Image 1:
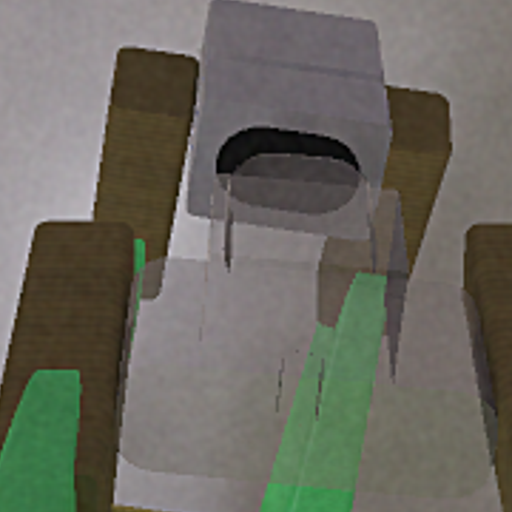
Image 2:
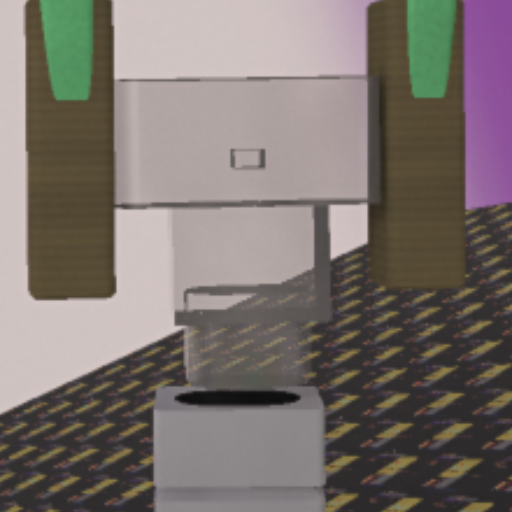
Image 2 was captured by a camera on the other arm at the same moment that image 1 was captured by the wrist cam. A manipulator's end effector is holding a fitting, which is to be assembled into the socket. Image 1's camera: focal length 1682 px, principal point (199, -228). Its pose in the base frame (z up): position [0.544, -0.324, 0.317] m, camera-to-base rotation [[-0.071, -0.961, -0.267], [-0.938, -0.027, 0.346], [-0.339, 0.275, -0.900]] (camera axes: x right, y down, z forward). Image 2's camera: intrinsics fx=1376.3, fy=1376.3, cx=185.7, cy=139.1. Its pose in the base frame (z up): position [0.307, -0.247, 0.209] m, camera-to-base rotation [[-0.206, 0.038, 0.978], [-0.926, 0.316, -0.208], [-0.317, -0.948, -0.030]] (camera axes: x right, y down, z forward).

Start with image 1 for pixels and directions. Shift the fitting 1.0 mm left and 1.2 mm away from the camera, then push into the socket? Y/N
No. That move goes the wrong way. Turn the fitting 4° clockwise, as seen from its back end. Shift the fitting 1.0 mm left and 1.2 mm towards the camera. Then slide it straight in.
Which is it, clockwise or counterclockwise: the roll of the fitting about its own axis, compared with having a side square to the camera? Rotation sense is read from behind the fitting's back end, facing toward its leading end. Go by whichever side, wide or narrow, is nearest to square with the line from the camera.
Clockwise
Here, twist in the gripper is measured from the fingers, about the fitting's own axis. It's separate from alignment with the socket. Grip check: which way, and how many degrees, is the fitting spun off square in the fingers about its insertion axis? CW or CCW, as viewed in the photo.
CW 5°
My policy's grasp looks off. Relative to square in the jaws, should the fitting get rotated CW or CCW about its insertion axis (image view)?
CCW
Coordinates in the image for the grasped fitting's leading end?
(299, 192)
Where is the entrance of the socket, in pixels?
(287, 170)
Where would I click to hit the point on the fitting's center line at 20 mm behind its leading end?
(302, 319)
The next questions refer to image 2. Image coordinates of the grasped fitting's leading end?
(248, 381)
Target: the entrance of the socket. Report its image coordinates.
(237, 397)
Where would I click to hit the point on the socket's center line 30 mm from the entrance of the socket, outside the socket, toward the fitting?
(234, 135)
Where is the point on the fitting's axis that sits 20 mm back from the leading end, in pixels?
(245, 205)
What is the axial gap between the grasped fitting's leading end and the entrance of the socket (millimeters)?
2.1
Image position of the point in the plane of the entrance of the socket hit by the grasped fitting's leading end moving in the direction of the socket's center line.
(248, 399)
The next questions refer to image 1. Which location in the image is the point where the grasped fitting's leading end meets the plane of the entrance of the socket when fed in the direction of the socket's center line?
(298, 181)
